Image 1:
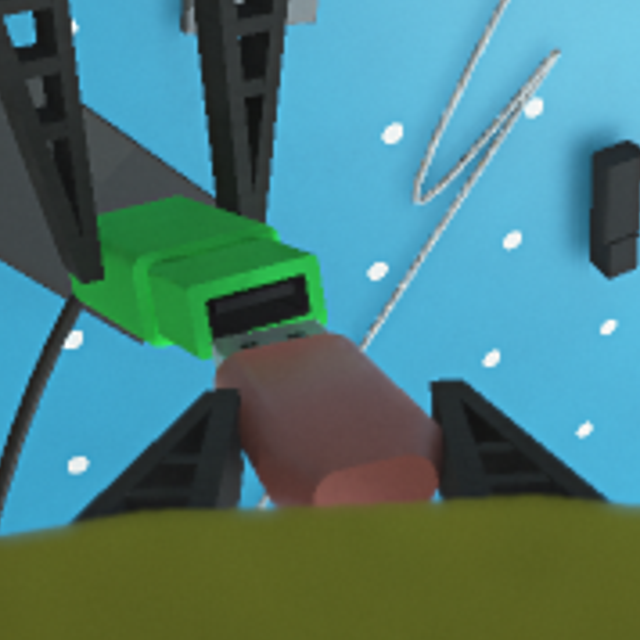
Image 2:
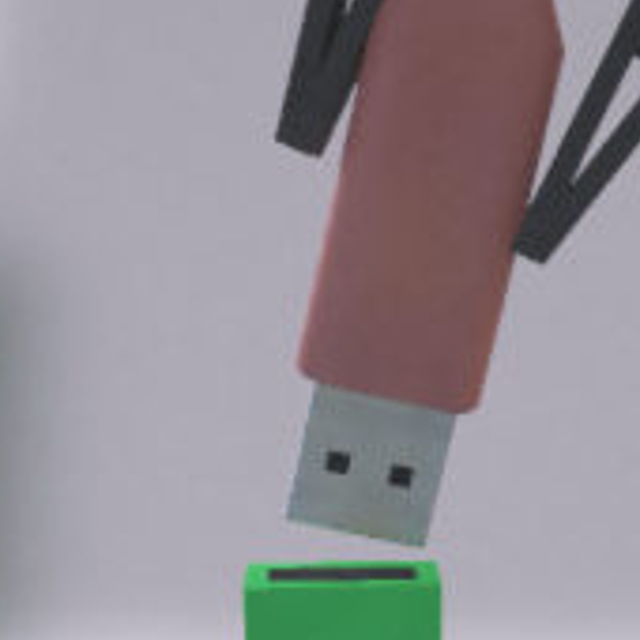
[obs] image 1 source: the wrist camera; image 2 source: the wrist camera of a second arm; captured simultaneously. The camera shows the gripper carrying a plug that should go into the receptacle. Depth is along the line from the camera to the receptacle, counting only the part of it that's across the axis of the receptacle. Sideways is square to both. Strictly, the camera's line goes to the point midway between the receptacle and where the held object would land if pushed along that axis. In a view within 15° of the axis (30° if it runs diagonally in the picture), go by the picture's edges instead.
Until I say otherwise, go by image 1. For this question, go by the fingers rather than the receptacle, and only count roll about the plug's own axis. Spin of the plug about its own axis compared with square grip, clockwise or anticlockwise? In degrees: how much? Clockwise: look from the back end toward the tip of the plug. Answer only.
anticlockwise, 7°

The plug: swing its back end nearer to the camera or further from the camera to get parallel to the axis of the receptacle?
further

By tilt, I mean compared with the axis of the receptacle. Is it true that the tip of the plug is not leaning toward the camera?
Yes

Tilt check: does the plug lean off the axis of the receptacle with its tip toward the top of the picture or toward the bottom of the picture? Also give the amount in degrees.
up, 7°

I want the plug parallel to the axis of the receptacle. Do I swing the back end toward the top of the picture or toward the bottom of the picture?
up
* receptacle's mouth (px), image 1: (259, 307)
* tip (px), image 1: (266, 348)
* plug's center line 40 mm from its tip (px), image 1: (351, 458)
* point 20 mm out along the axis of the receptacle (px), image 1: (339, 343)
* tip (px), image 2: (354, 528)
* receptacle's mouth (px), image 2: (342, 573)
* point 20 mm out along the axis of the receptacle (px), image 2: (337, 332)
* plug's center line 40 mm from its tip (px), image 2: (463, 61)
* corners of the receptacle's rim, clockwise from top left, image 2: (268, 568), (415, 565), (418, 579), (266, 582)
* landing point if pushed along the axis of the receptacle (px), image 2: (354, 562)
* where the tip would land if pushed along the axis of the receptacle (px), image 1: (255, 342)
